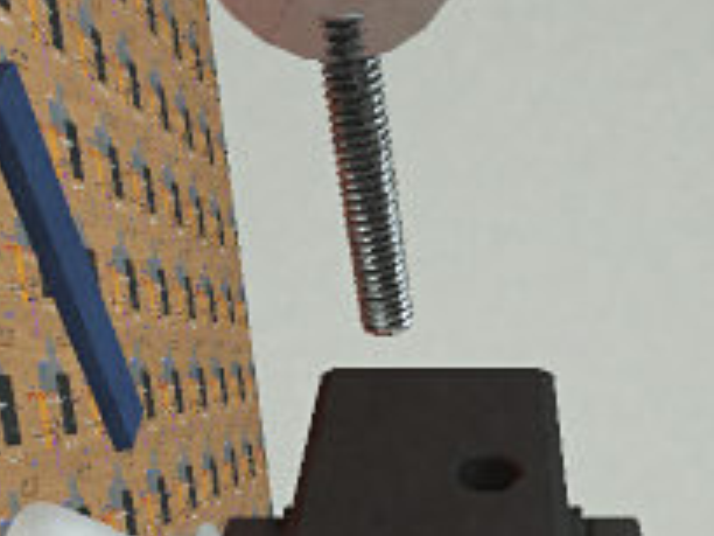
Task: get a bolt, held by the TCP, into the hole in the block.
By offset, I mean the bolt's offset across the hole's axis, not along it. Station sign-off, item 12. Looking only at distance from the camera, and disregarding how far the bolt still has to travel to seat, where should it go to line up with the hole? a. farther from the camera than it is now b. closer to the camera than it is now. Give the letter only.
b
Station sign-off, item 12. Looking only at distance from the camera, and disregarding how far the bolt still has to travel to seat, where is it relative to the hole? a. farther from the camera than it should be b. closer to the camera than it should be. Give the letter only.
a
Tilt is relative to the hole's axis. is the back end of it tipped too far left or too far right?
left
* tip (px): (387, 324)
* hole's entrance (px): (486, 470)
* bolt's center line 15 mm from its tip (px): (364, 162)
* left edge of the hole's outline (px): (455, 471)
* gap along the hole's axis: 12.2 mm
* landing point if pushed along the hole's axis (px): (394, 434)
